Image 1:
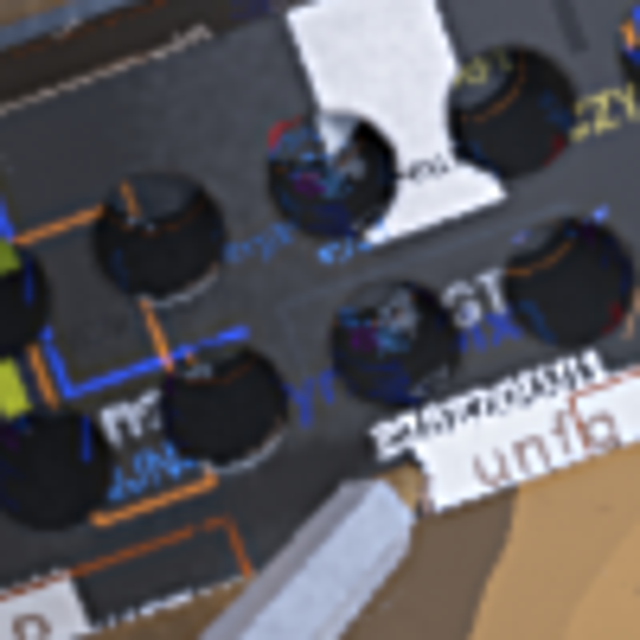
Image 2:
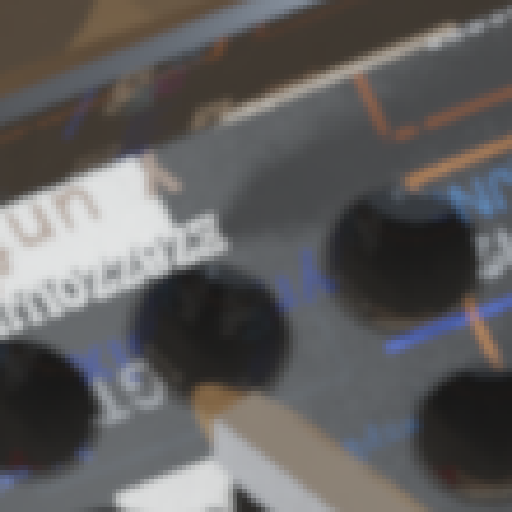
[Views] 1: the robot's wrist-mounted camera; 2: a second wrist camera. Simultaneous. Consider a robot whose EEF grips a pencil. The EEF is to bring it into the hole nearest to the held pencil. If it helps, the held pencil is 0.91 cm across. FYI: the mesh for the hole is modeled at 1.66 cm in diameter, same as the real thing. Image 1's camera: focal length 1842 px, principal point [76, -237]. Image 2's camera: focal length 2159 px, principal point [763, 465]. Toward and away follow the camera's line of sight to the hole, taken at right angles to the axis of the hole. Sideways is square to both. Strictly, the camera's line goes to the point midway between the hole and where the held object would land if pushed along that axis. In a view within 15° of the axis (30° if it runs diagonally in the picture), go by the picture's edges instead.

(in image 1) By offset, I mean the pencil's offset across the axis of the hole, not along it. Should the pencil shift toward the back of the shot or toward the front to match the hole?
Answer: Toward the front
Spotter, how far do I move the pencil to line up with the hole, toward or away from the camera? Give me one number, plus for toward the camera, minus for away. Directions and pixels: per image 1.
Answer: +3.6 mm
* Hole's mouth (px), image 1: [397, 348]
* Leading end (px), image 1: [422, 463]
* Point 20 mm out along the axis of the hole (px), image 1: [428, 419]
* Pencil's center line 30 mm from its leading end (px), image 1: [313, 588]
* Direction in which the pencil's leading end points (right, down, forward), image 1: [0.52, -0.09, 0.85]
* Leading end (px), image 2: [190, 387]
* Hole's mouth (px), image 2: [209, 337]
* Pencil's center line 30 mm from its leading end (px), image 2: [331, 497]
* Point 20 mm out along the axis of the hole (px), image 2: [187, 418]
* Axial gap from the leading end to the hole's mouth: 0.0218 m
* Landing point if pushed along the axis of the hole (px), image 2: [214, 300]
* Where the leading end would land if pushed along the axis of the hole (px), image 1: [388, 382]
